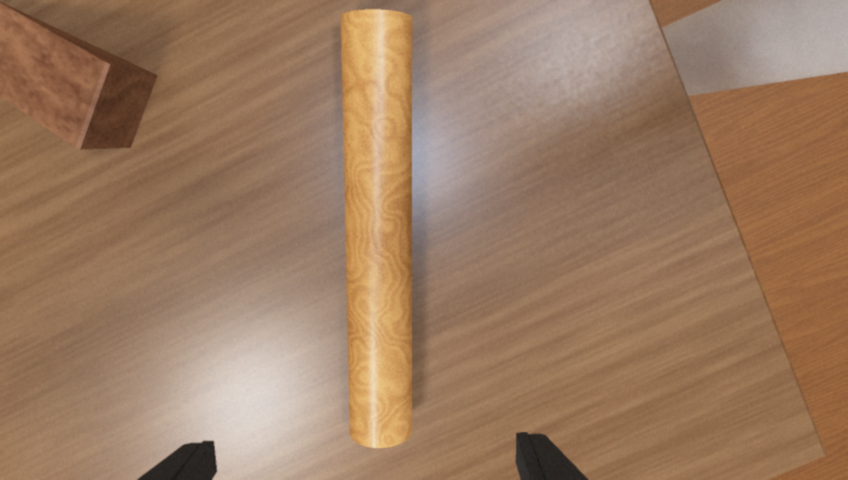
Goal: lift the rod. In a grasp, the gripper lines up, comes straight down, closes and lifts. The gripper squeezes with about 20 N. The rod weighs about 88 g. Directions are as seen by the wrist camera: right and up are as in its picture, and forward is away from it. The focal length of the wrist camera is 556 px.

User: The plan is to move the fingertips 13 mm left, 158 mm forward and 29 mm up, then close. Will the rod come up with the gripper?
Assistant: No

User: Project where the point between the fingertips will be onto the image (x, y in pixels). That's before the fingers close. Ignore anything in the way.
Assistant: [372, 249]

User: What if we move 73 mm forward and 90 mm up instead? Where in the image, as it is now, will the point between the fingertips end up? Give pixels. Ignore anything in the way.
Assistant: [392, 44]

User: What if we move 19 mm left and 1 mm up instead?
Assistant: [244, 442]

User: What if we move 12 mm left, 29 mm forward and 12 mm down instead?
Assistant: [324, 455]

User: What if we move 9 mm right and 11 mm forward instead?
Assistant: [421, 427]
